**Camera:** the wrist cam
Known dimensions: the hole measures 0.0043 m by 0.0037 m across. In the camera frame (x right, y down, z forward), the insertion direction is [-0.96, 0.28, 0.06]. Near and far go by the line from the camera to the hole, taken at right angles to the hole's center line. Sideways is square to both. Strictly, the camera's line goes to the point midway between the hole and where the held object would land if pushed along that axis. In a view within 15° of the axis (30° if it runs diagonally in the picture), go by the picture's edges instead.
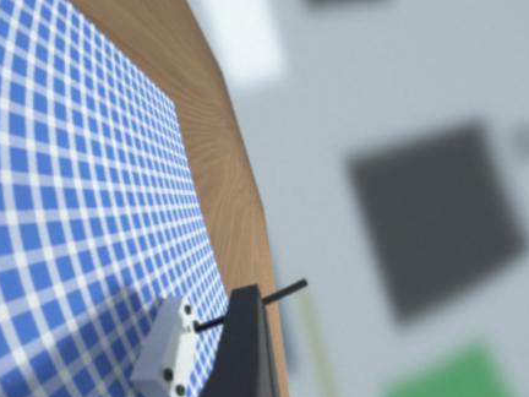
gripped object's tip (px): [194, 330]
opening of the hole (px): [188, 328]
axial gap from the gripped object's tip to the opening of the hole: 3.2 mm
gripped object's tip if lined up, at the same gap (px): [195, 327]
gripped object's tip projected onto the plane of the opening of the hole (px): [187, 331]

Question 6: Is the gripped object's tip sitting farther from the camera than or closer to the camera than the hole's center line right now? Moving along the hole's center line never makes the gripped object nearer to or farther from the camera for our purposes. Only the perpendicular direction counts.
closer

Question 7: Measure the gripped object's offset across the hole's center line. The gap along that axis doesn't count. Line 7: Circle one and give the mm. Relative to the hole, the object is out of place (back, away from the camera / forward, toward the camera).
Forward, toward the camera, 2.1 mm

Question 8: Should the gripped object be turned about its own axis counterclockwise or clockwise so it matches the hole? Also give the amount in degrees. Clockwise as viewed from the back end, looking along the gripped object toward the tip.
Can't tell exactly from this view: somewhere between 23 deg clockwise and 43 deg counterclockwise. I'd look again from closer, or from another side.

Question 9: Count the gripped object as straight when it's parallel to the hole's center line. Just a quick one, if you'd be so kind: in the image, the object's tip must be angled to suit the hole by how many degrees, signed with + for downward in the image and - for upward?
-11°

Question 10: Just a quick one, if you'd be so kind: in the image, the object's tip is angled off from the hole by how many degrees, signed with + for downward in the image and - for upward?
+11°

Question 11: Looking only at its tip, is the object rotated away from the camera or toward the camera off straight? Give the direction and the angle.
Toward the camera, 11°

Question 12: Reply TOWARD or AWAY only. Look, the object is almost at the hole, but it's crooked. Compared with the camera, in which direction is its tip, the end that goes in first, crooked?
TOWARD

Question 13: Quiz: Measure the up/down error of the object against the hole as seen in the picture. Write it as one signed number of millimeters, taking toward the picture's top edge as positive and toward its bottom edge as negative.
-1.1 mm
